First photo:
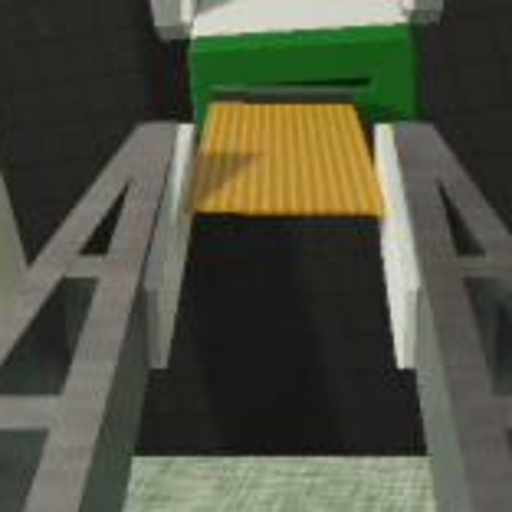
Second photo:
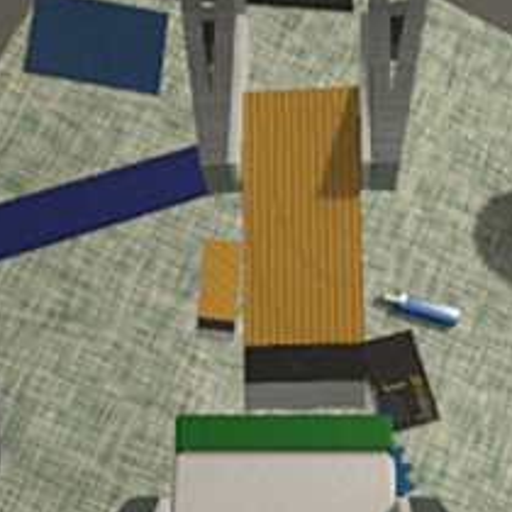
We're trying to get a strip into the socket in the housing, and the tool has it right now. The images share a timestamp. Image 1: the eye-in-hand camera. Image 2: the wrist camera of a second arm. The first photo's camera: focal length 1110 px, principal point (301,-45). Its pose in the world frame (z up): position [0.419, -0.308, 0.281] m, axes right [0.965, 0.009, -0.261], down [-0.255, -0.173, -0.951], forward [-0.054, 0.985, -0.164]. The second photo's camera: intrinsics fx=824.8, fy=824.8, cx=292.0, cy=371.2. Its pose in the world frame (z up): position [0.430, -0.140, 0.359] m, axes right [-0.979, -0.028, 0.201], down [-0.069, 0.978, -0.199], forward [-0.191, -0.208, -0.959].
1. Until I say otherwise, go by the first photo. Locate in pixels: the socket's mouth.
(303,87)
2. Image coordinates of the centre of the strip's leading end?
(281,88)
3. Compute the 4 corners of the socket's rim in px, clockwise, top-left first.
(234,87), (371,78), (372,87), (235,96)
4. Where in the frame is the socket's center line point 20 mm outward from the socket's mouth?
(308,154)
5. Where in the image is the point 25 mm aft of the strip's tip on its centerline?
(282,136)
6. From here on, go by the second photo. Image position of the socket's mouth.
(284,426)
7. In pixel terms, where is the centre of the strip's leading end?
(304,408)
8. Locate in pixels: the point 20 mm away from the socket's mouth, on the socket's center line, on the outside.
(284,306)
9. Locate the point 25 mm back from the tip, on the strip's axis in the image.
(302,248)
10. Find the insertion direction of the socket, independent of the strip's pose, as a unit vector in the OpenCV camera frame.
[0.00, 0.94, -0.34]
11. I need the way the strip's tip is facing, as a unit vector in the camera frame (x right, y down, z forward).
[0.01, 0.99, -0.14]
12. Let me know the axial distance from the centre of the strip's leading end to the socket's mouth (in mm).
2
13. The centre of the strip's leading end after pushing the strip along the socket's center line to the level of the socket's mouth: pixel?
(305,424)
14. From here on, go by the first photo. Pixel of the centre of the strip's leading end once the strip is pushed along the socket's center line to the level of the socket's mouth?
(280,81)
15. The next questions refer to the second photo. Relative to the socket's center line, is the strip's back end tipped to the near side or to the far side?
Near side
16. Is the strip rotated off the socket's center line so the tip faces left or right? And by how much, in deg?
1 deg right
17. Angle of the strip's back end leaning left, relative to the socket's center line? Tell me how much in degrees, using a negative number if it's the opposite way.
1
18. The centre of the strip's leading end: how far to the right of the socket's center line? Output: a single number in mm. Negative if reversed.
3
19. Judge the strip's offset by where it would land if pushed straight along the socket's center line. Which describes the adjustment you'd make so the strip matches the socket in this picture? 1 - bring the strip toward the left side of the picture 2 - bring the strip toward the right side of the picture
1
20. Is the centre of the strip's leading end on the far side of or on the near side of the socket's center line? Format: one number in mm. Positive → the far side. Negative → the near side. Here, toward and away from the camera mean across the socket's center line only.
-1
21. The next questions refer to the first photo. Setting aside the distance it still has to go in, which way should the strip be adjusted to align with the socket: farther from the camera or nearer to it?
Farther
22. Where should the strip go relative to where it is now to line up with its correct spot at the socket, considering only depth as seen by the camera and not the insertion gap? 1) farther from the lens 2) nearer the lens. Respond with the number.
1
